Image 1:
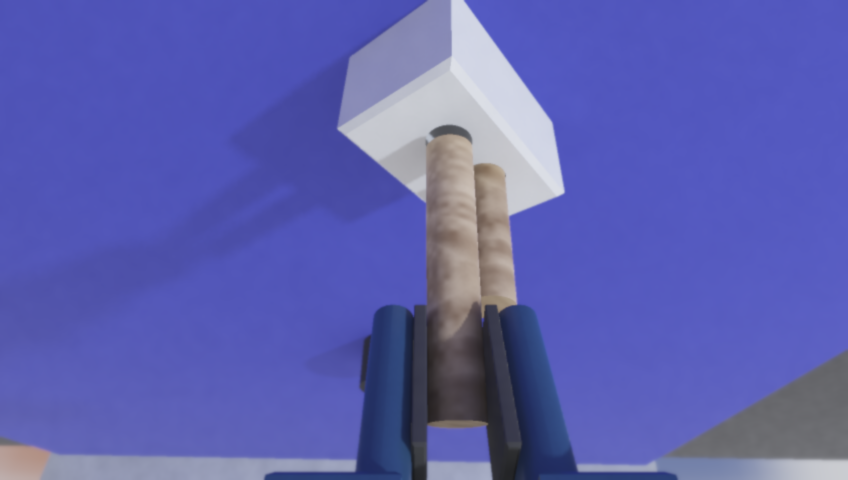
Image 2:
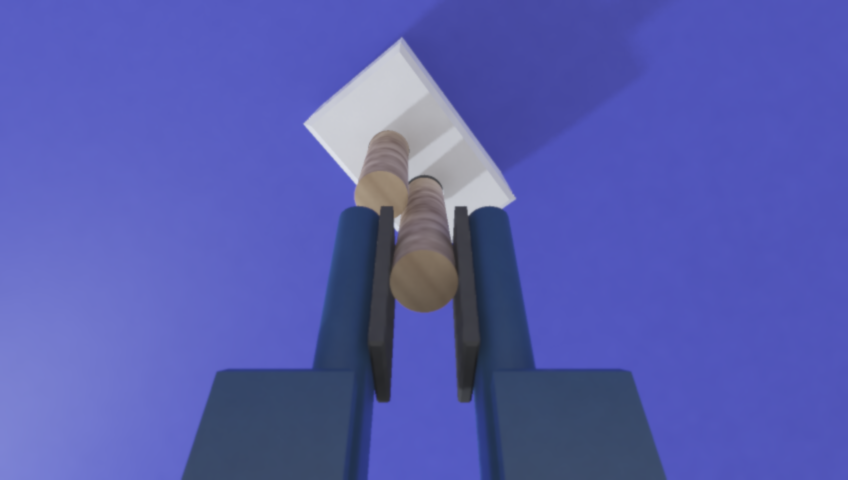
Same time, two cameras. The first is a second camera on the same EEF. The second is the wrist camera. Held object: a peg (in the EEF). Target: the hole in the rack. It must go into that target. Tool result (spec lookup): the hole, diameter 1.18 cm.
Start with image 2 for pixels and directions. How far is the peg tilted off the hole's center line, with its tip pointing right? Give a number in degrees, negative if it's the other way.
1
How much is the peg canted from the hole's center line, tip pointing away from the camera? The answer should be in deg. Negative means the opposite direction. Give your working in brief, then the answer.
Tip at x=423, y=197
50 mm back along its center line: x=423, y=254
If it were straight, that would be at x=430, y=281
The difference has a component of 26.8 px closer to the camera
At about 4.47 px/mm, that's 26.8 / 4.47 = 6.0 mm
Its tail end leans asin(6.0 / 50) = 7° that way, so its tip points farther from the camera
=> 7
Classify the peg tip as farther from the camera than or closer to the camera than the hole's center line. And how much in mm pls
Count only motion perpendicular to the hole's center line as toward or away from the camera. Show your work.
Image 2: tip at x=423, y=197, hole at x=423, y=193
Image 1: tip at x=449, y=149, hole at x=448, y=142
Let g be the gap along the axis, d the offset away from image 2's camera, and s the offset to the right in image 2
s ≈ 0.0 mm
In image 2 it looks 1.0 mm out along the axis: 0.33 g + 0.94 d = 1.0
In image 1 it looks 1.8 mm out along the axis: 0.7 g - 0.71 d + 0.02 s = 1.8
Solving: g = 2.7 mm, d = 0.1 mm
=> Farther, 0.1 mm
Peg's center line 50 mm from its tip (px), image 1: x=455, y=349
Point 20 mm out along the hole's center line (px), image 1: x=449, y=205
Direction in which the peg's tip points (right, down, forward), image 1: [0.00, -0.89, 0.46]
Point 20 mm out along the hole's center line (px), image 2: x=425, y=219
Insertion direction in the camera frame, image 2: [-0.02, -0.42, 0.91]
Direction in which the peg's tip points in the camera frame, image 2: [0.00, -0.30, 0.95]
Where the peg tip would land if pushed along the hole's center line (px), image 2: x=423, y=194
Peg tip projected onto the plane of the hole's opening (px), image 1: x=449, y=142
